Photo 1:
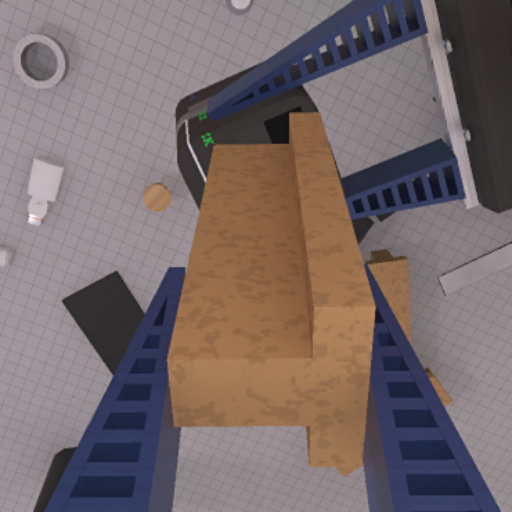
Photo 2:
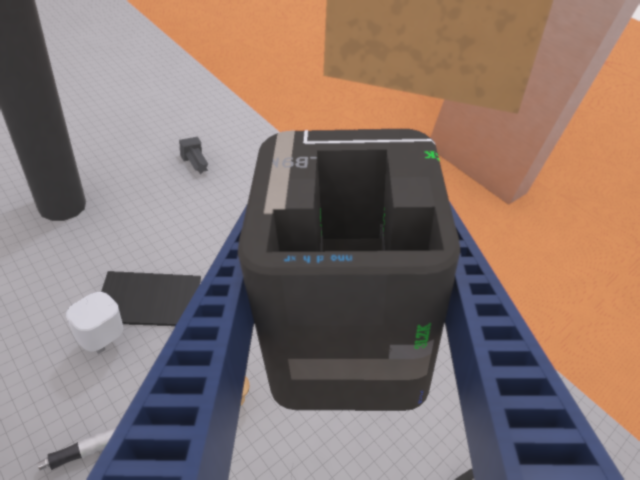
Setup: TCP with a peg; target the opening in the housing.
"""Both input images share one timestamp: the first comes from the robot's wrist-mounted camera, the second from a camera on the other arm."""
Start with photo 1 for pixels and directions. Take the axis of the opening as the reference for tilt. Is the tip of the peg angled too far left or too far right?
Too far right
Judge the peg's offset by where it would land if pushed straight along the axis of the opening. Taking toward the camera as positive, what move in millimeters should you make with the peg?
-15.7 mm
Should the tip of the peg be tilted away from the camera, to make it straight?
No
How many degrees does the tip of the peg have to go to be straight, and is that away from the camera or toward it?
5°, toward the camera
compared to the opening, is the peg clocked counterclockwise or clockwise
clockwise
